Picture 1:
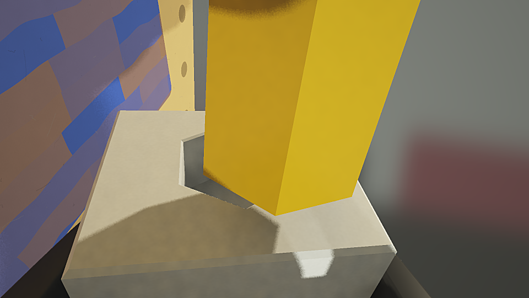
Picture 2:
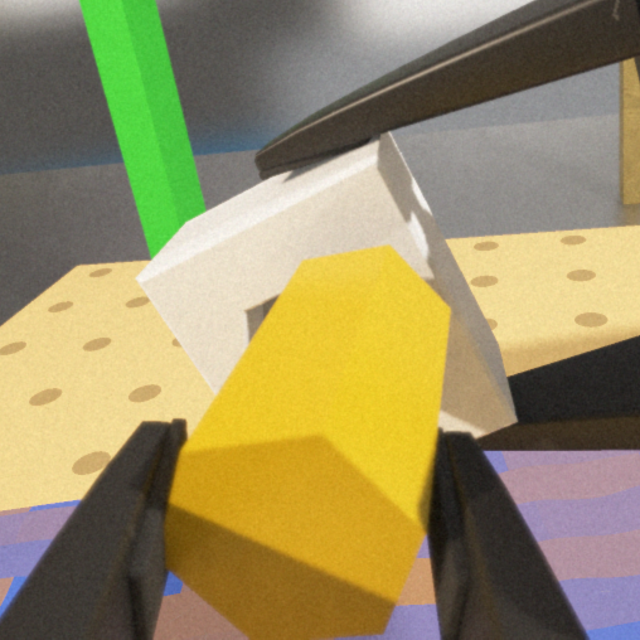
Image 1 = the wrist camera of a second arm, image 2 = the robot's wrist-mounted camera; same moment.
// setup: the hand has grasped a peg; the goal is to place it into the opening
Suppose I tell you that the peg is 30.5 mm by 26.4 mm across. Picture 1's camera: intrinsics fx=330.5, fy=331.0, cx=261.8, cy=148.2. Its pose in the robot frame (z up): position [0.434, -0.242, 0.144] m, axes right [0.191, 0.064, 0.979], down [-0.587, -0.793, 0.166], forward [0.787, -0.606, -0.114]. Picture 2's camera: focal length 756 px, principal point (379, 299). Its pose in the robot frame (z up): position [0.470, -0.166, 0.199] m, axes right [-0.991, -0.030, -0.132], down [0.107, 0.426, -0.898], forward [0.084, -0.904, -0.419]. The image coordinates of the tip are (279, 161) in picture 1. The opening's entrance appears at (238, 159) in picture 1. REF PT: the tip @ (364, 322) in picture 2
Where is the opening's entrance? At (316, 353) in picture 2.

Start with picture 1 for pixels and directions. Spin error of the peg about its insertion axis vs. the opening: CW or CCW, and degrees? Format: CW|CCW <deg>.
CW 14
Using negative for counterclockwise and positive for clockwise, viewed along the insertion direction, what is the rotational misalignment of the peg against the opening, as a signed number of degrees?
+14°
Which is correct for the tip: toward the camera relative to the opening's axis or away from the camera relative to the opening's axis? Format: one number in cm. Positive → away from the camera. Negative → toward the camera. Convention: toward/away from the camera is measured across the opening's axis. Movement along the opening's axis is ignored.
-1.26
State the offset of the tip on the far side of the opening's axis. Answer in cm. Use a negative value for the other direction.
-1.26
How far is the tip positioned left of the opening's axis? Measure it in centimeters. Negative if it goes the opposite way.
-0.88
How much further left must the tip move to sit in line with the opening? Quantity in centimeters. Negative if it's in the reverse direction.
+0.88
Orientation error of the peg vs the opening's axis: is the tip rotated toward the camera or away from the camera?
Toward
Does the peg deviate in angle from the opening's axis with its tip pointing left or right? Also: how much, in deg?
1° left
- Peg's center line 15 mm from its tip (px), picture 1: (292, 89)
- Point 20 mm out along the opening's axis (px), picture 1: (244, 85)
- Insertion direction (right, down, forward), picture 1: [-0.10, 0.79, 0.61]
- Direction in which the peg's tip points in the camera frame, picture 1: [-0.12, 0.84, 0.53]
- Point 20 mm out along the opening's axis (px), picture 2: (303, 406)
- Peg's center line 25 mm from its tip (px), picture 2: (338, 397)
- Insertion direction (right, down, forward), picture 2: [0.04, -0.39, 0.92]
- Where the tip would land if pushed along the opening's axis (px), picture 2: (367, 297)
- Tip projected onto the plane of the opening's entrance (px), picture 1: (272, 200)
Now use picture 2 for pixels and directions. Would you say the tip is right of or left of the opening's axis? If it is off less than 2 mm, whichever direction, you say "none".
Right
